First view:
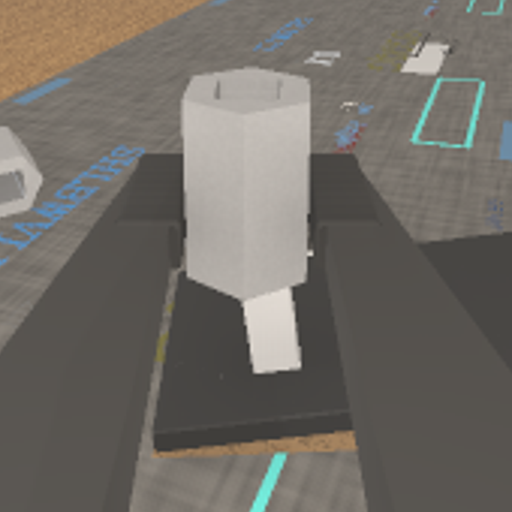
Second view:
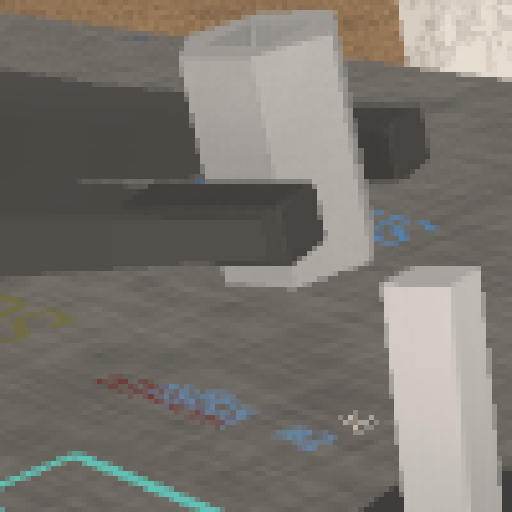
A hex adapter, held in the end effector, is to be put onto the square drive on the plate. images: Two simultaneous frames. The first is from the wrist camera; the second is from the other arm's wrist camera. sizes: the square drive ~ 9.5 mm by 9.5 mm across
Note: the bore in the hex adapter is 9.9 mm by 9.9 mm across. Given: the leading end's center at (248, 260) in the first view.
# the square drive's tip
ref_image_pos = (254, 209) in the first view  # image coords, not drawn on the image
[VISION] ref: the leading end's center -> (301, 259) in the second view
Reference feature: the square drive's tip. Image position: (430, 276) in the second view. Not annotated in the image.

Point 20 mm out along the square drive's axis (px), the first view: (239, 112)
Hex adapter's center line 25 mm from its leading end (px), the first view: (248, 118)
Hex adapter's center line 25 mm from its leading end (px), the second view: (265, 72)
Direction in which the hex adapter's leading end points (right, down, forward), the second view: [0.17, 0.91, 0.38]
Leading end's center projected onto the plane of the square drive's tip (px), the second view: (302, 270)
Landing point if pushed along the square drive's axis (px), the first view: (249, 268)
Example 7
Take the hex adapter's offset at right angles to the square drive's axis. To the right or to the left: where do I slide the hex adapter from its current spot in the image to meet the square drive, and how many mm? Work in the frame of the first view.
To the right, 2.5 mm
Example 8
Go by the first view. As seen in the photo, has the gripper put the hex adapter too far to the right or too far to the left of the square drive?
It has put it too far to the left.
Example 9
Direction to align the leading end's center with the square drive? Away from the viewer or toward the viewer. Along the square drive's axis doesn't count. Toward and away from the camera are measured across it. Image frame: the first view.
Away
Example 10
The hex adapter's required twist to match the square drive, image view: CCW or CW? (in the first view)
CCW
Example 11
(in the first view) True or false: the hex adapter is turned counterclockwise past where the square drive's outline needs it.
False
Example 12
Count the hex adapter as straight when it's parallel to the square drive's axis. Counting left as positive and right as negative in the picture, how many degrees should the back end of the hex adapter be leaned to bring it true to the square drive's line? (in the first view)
8°
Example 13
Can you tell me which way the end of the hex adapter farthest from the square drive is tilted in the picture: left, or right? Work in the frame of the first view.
Right
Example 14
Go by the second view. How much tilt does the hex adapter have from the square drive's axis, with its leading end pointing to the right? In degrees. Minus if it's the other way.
+4
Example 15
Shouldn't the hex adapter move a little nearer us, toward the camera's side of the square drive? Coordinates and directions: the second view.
Yes
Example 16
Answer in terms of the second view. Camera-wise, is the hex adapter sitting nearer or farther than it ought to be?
farther
